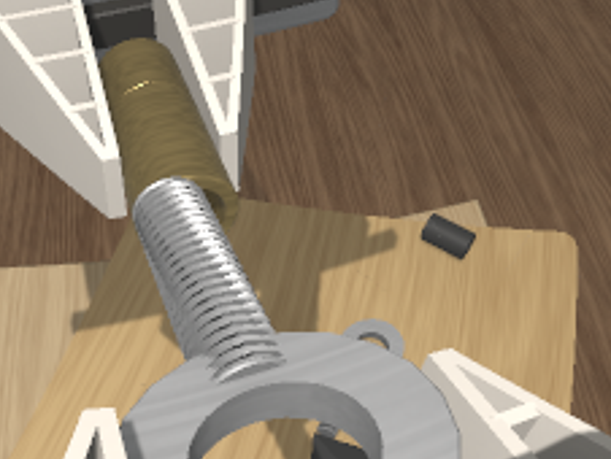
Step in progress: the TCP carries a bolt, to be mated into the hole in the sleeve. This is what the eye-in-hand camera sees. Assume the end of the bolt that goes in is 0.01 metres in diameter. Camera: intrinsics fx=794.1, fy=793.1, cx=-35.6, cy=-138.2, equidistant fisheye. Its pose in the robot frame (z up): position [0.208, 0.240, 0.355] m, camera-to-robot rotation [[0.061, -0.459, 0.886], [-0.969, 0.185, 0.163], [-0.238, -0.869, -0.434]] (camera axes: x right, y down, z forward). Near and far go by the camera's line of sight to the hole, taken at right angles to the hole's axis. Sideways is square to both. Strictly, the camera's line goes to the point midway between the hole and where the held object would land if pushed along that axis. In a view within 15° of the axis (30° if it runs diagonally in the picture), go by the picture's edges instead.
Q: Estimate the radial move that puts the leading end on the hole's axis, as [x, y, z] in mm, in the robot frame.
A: [-0.7, -2.9, -5.2]
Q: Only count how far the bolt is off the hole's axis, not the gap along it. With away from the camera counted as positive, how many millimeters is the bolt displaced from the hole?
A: -5.6 mm
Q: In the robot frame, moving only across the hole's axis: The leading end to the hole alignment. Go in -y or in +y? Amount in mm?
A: -y, 2.9 mm
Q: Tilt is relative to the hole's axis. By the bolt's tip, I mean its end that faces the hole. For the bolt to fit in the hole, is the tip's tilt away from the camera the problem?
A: Yes
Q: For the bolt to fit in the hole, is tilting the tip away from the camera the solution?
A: No
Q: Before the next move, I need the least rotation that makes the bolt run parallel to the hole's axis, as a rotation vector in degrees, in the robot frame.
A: [0, -4, -3]
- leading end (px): (167, 205)
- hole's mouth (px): (188, 218)
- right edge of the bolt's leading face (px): (201, 192)
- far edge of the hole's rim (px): (196, 243)
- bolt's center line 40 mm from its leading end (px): (268, 434)
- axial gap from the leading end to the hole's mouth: 2.1 mm
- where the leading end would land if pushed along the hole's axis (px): (164, 196)
